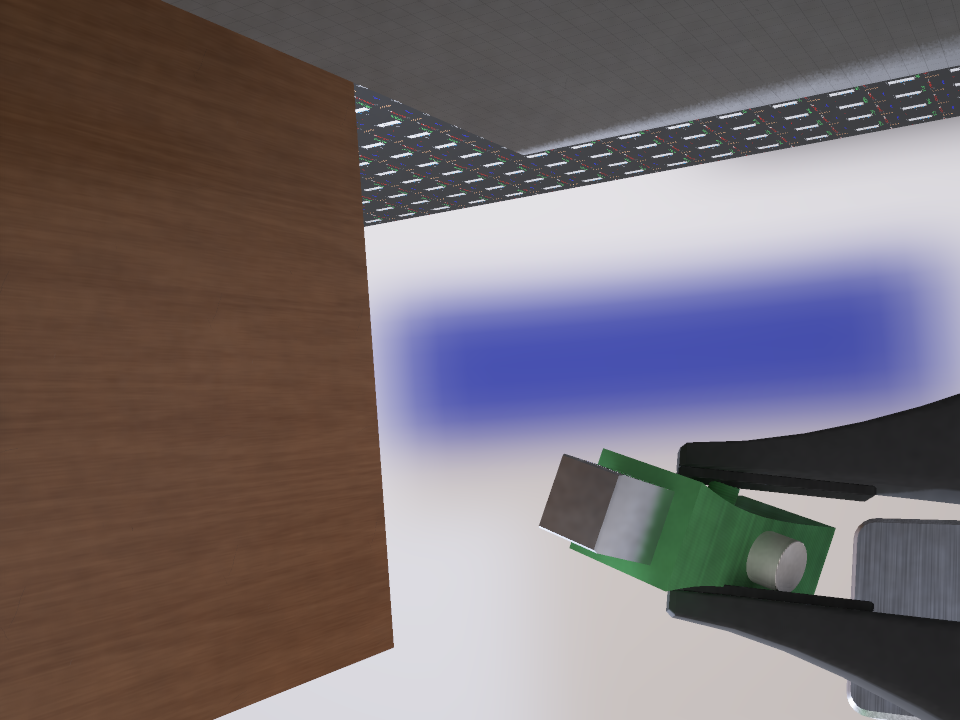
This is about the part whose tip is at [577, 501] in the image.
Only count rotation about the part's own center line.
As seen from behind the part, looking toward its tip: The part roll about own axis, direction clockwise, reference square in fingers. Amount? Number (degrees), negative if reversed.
-18
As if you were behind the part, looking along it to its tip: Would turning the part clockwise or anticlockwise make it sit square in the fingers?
Clockwise
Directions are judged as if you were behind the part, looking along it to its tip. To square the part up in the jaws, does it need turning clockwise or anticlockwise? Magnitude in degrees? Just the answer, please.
Clockwise, 18°
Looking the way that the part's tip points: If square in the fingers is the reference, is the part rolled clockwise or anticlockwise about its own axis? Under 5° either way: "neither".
Anticlockwise
